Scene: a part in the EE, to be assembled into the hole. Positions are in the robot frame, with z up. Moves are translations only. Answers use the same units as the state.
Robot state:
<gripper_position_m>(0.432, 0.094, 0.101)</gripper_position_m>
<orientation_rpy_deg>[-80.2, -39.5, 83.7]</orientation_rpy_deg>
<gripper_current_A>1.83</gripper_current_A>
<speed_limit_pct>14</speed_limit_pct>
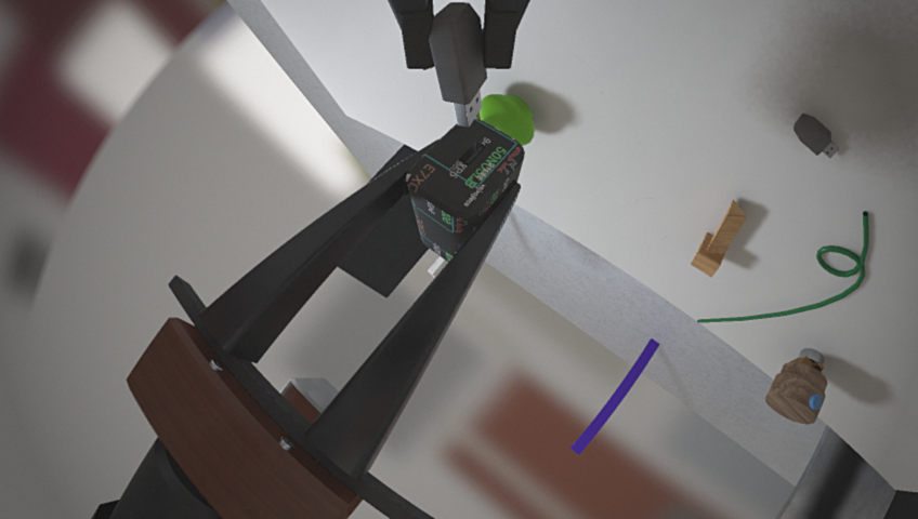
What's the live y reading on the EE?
0.094
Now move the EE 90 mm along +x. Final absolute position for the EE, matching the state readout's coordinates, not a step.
(0.522, 0.094, 0.101)
